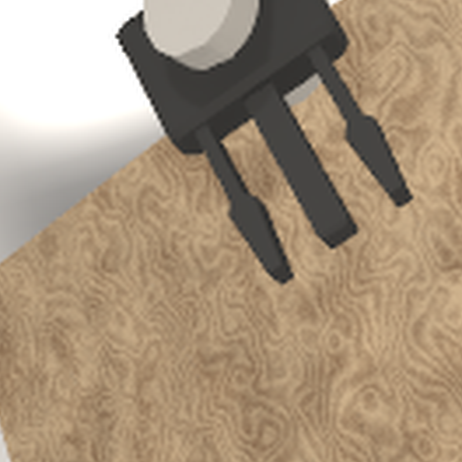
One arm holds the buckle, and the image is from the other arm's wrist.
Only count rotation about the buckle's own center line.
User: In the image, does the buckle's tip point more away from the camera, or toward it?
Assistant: toward

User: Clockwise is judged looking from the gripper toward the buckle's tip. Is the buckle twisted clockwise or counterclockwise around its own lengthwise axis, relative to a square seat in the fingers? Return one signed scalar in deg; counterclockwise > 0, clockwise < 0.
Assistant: 14
